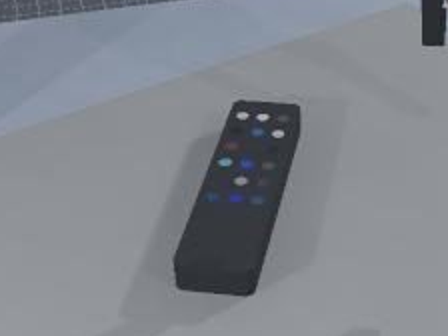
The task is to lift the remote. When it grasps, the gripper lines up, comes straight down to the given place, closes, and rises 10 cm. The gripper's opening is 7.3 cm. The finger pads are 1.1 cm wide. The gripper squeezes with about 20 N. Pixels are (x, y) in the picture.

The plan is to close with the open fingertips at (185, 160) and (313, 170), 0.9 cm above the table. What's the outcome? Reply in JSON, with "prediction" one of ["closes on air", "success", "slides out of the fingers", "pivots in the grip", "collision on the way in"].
{"prediction": "success"}
